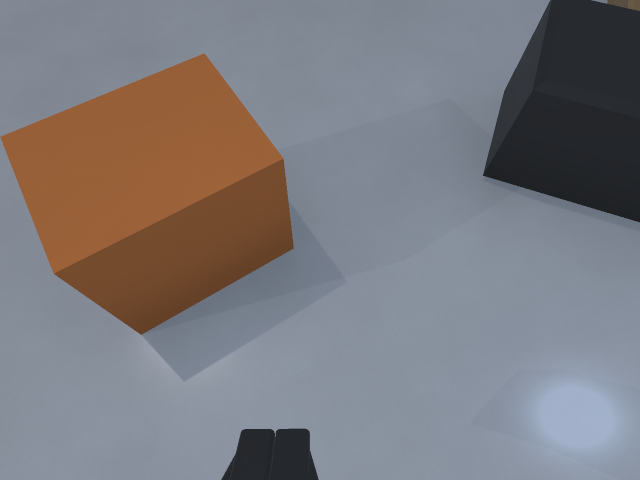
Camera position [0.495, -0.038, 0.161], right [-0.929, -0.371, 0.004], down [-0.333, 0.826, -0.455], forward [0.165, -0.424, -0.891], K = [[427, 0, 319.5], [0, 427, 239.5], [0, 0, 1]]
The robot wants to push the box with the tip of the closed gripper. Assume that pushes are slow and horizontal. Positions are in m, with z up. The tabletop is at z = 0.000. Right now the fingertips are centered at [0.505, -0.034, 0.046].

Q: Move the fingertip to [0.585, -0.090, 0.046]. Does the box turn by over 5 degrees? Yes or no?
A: Yes

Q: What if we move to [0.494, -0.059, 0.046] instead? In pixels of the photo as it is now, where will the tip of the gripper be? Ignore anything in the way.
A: [350, 374]

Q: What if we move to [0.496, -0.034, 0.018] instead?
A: [309, 468]

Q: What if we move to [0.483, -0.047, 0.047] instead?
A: [378, 438]

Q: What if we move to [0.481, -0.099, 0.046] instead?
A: [441, 262]

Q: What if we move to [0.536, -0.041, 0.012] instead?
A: [205, 396]

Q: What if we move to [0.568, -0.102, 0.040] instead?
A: [191, 176]

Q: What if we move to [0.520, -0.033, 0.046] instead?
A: [217, 435]
